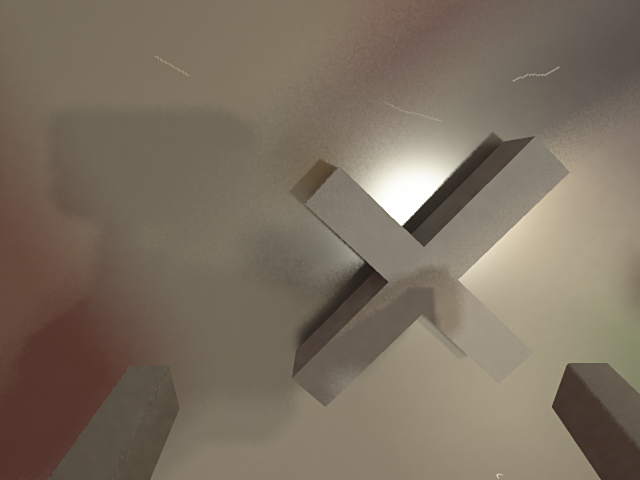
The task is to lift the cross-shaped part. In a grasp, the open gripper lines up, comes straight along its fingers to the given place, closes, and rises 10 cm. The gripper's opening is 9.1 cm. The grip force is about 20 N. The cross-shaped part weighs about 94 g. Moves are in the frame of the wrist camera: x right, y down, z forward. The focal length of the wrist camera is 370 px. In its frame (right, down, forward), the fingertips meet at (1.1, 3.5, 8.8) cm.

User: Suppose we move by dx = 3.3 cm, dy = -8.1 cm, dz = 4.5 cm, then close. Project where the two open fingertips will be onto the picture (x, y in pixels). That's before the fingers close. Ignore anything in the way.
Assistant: (316, 111) and (570, 109)

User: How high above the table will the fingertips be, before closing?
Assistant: 2.6 cm

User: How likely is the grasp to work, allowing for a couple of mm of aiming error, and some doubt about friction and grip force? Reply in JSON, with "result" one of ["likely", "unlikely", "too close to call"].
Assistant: {"result": "unlikely"}

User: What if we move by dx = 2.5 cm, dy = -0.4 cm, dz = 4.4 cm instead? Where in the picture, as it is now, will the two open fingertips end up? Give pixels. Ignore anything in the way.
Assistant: (291, 327) and (547, 325)

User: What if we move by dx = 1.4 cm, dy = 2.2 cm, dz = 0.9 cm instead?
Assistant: (242, 457) and (589, 455)

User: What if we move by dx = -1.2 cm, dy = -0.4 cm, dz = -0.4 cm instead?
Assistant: (114, 379) and (517, 377)

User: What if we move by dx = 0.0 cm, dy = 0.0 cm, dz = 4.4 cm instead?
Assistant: (224, 338) and (479, 336)

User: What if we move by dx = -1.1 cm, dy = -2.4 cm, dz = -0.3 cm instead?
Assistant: (121, 289) and (517, 286)

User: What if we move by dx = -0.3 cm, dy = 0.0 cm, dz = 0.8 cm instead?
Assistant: (175, 376) and (527, 374)

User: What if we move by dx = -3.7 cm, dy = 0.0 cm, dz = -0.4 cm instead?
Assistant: (4, 394) and (404, 392)
